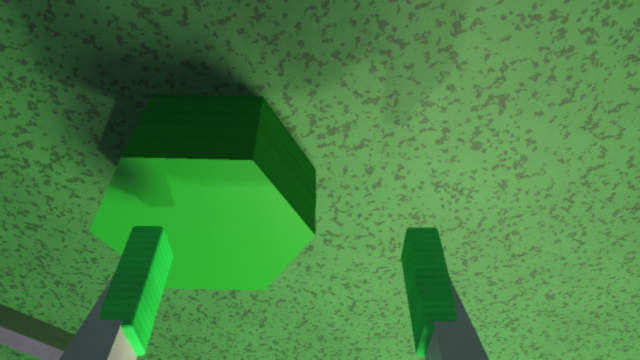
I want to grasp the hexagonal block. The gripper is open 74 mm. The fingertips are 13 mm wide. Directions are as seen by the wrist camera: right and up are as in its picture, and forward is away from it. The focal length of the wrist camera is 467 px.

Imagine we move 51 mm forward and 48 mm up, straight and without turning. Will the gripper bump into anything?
Yes.

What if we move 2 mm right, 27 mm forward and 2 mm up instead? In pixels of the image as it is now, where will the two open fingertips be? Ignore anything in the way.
(196, 226) and (394, 227)

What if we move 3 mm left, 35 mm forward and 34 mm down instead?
(189, 316) and (378, 317)

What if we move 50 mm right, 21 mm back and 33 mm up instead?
(327, 129) and (599, 130)

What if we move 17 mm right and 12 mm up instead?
(222, 203) and (456, 204)

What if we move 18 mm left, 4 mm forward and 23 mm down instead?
(119, 312) and (347, 312)

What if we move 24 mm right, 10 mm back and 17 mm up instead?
(239, 187) and (490, 188)

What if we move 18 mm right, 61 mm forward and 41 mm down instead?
(253, 316) and (419, 316)
